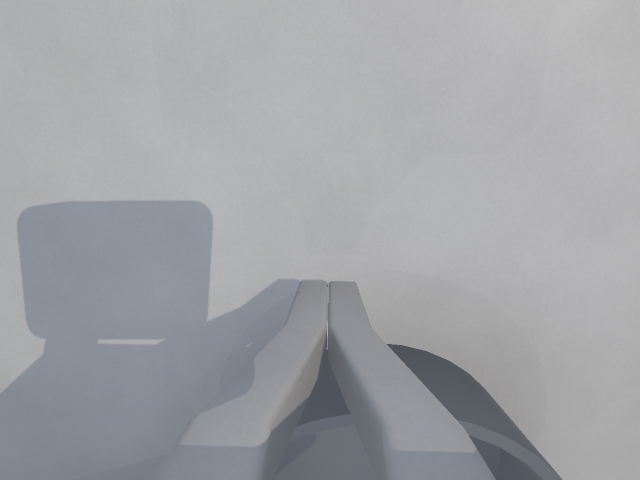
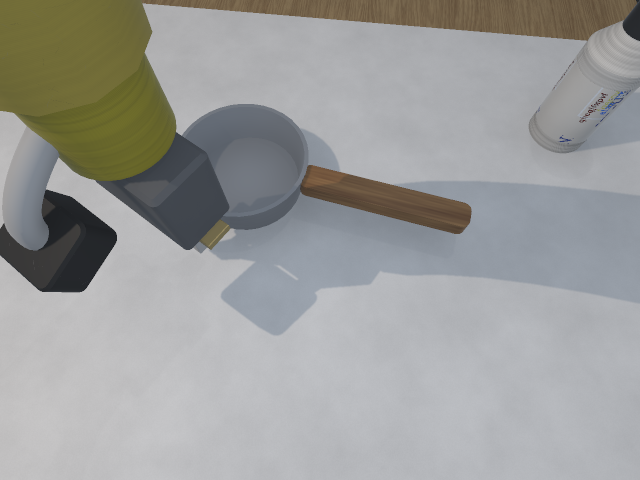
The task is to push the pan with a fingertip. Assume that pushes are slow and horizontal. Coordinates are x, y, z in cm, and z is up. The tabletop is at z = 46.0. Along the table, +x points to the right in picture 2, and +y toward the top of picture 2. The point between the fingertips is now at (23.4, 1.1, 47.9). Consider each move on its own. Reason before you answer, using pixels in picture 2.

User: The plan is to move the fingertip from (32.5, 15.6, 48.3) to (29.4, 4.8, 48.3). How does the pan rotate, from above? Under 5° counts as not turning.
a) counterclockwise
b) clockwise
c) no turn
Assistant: Center of mass: (261, 176)
Path: (313, 100) to (274, 201)
Looking along the push, its line passes 2.2 cm left of the center of mass.
Pushing on the left turns it clockwise.
Answer: b

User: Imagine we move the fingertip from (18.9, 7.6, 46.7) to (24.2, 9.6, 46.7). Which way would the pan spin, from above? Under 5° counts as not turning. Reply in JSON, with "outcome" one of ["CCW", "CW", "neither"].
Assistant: Center of mass: (261, 176)
Path: (160, 182) to (222, 163)
Looking along the push, its line passes 3.1 cm left of the center of mass.
Pushing on the left turns it clockwise.
Answer: {"outcome": "CW"}

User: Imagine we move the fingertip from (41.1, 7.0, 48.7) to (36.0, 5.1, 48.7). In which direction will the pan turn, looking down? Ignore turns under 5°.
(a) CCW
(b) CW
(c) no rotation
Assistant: Center of mass: (261, 176)
Path: (414, 175) to (354, 195)
Looking along the push, its line passes 5.3 cm left of the center of mass.
Pushing on the left turns it clockwise.
Answer: b
